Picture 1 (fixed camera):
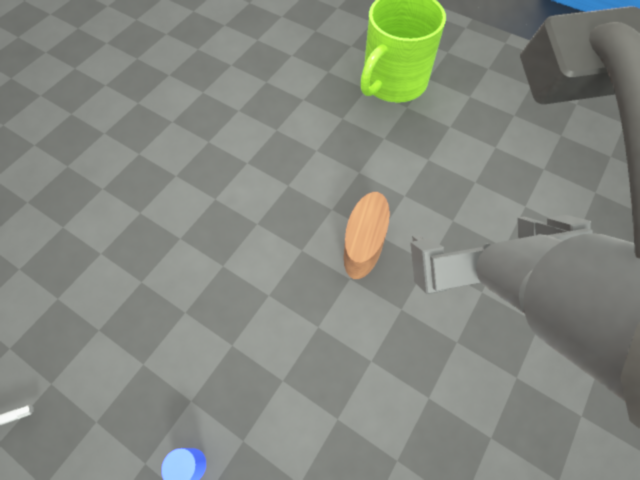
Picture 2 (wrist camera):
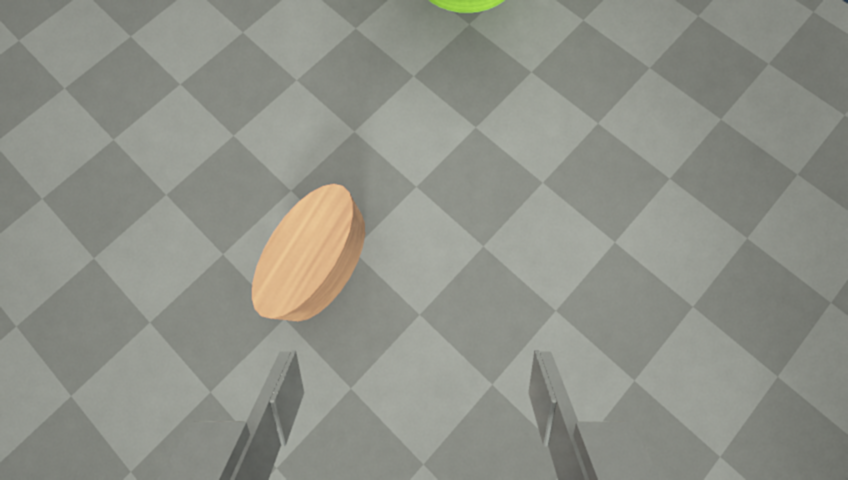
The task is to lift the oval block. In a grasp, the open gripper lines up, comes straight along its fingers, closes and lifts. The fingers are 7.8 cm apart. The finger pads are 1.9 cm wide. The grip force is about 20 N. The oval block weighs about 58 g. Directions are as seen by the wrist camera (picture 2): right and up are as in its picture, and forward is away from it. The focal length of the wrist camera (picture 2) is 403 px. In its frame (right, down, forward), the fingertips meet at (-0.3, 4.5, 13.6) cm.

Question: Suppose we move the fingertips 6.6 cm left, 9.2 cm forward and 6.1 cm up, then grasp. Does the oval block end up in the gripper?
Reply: Yes.
